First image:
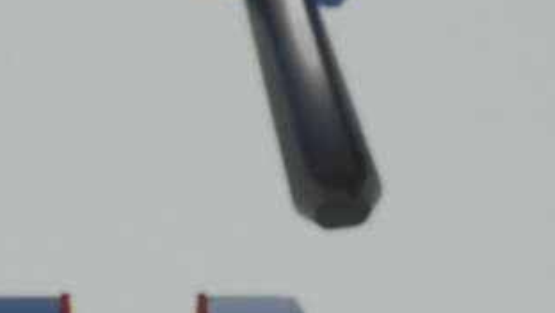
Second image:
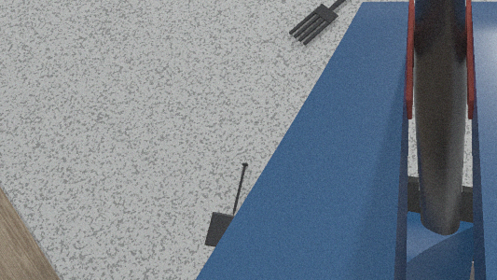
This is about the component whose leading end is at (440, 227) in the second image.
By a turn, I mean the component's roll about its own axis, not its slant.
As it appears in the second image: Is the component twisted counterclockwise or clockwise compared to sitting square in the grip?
Clockwise
